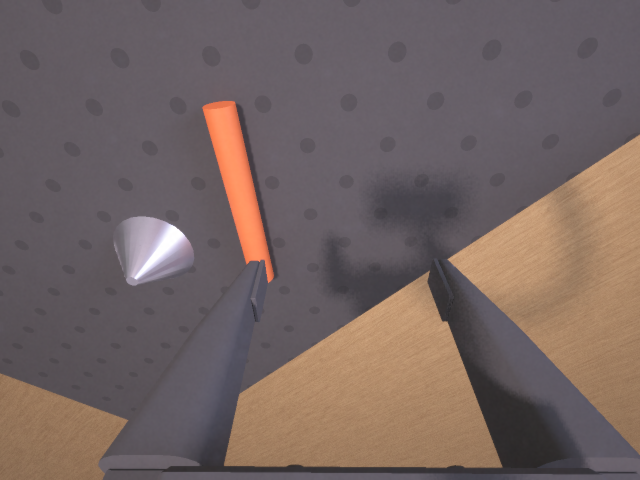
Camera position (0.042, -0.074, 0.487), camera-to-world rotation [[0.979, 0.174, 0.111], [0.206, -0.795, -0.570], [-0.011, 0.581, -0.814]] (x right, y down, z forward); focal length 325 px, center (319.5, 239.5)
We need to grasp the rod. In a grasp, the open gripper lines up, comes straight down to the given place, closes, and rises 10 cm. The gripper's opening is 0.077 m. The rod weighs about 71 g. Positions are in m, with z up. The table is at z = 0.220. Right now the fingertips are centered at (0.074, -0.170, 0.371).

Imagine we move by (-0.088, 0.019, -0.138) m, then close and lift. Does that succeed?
Yes
